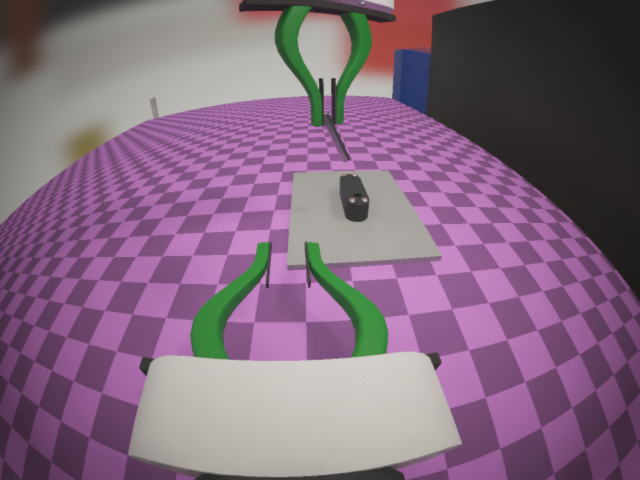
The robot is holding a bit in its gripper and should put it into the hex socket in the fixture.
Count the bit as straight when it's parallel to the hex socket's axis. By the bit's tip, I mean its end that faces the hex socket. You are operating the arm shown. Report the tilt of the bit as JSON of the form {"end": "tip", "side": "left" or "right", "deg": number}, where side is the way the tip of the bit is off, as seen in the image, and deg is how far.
{"end": "tip", "side": "right", "deg": 24.8}
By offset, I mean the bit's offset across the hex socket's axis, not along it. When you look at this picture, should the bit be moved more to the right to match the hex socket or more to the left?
right
